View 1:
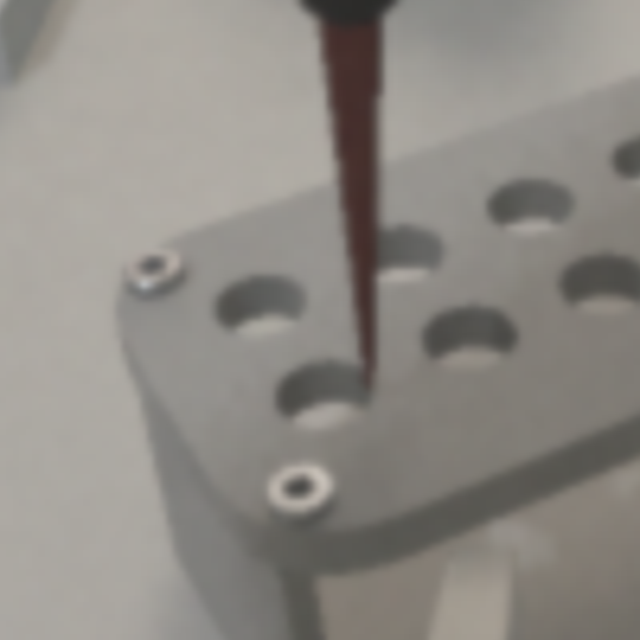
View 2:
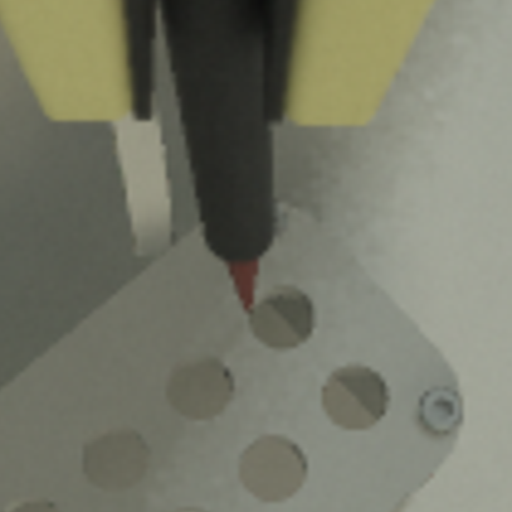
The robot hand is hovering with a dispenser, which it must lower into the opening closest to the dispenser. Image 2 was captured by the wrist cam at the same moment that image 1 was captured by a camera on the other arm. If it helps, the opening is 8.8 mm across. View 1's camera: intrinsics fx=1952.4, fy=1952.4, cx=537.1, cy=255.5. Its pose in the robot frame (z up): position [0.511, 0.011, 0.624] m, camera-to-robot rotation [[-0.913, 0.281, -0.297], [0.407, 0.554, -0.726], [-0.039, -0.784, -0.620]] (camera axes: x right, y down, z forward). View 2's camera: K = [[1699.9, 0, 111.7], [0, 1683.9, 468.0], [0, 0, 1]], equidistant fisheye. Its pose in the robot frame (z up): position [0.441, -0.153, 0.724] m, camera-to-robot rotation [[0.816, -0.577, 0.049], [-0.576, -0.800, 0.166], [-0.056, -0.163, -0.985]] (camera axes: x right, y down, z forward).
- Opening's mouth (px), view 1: (324, 393)
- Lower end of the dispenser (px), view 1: (369, 385)
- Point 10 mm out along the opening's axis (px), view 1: (311, 304)
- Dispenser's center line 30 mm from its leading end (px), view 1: (353, 89)
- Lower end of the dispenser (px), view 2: (247, 308)
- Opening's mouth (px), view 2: (281, 317)
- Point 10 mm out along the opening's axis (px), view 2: (285, 297)
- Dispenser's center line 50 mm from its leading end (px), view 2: (235, 198)
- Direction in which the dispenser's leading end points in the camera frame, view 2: [0.10, 0.13, 0.99]
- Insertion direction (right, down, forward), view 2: [0.06, 0.16, 0.98]
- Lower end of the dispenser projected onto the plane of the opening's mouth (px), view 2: (247, 312)
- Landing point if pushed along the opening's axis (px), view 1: (371, 403)
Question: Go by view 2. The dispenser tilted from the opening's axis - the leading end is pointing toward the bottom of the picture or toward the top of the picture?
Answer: Up
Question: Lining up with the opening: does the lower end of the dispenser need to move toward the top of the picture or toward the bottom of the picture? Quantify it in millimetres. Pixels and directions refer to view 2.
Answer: Down, 0.6 mm
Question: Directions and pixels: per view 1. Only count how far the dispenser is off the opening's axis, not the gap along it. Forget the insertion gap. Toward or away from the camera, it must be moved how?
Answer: Away from the camera
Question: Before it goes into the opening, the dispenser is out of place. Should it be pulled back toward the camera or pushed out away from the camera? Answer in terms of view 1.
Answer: Pushed out
